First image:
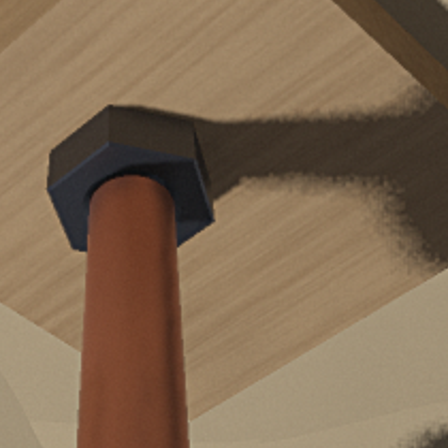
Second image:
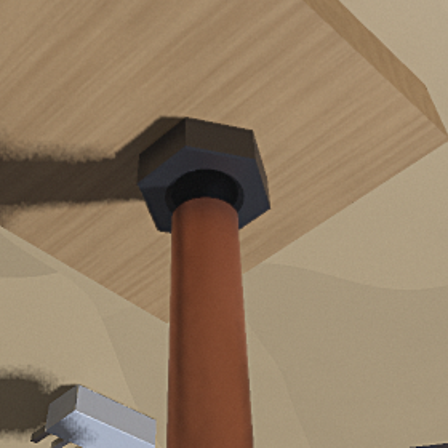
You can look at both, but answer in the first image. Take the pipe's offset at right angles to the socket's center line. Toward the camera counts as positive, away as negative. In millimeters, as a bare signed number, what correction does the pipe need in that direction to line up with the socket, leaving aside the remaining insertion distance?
-2.9
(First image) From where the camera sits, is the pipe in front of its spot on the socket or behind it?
in front
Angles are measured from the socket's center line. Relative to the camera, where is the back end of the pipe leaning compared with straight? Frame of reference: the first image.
Toward the camera
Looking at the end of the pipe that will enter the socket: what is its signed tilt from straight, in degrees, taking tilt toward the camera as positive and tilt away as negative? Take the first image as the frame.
-4°
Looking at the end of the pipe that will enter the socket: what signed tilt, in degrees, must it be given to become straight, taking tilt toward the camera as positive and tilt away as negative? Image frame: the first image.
4°
